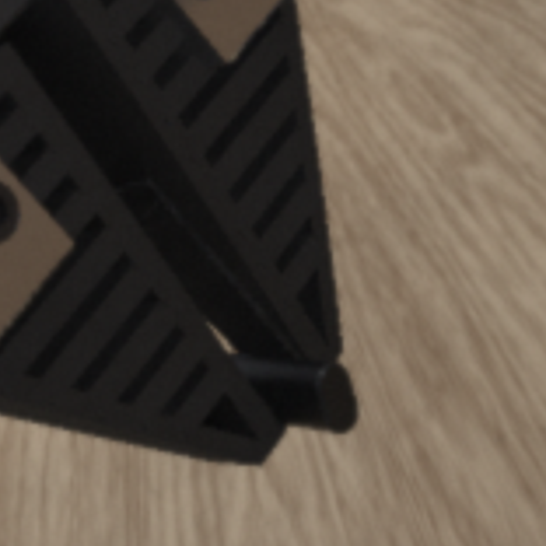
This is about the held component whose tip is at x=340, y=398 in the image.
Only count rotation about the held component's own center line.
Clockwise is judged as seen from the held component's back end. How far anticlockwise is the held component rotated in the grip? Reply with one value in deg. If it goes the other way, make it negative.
25
